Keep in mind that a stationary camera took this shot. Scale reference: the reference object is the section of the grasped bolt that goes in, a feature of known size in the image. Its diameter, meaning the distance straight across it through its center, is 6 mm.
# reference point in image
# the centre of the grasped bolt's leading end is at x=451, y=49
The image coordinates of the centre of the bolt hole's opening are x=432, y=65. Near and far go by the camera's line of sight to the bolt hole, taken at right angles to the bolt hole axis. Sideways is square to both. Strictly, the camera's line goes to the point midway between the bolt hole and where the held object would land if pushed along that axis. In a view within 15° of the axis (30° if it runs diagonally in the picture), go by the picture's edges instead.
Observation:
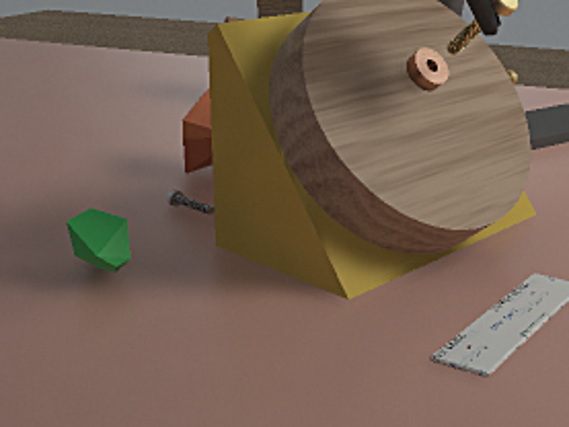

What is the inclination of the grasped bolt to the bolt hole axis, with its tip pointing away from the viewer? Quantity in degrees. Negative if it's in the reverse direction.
1
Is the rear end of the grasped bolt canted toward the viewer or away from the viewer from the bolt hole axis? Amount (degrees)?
toward, 1 degree
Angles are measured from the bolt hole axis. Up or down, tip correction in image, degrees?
Up 3°
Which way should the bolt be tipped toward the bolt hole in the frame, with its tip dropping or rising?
rising
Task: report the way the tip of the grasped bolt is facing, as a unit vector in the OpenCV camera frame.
[-0.59, 0.52, 0.61]
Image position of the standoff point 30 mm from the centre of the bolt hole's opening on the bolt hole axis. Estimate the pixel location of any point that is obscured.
x=475, y=30
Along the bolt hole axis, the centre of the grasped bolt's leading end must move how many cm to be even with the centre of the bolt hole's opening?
1.38 cm
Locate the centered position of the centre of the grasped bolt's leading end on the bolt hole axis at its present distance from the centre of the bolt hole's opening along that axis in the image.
x=451, y=49
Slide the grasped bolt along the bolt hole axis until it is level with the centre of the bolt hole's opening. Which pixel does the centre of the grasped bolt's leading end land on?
x=432, y=65
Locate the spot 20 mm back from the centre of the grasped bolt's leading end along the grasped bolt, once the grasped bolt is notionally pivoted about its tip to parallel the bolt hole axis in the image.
x=481, y=25
